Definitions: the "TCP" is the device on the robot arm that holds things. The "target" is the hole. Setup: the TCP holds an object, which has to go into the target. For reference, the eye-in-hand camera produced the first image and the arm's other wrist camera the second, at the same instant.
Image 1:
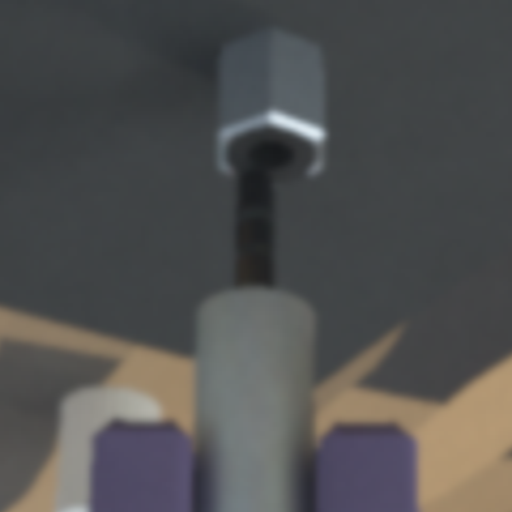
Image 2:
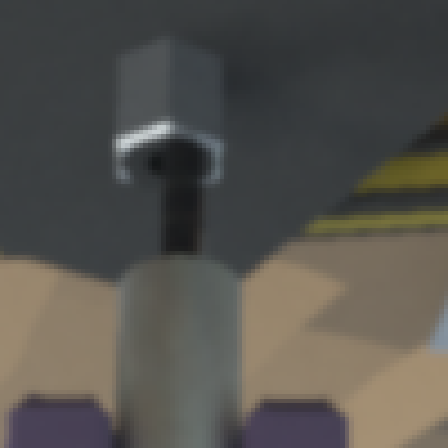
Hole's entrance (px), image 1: (271, 154)
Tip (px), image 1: (255, 177)
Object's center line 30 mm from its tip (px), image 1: (253, 493)
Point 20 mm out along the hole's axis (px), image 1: (268, 361)
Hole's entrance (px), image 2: (169, 163)
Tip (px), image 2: (184, 144)
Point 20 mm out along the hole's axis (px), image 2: (165, 372)
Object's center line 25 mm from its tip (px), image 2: (178, 412)
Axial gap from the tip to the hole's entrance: 0.2 mm
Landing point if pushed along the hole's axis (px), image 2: (184, 142)
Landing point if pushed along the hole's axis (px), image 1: (255, 176)
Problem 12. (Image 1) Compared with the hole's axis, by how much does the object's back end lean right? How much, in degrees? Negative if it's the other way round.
0
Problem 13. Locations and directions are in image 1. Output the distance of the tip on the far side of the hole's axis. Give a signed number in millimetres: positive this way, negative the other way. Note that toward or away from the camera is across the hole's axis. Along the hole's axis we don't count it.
3.1
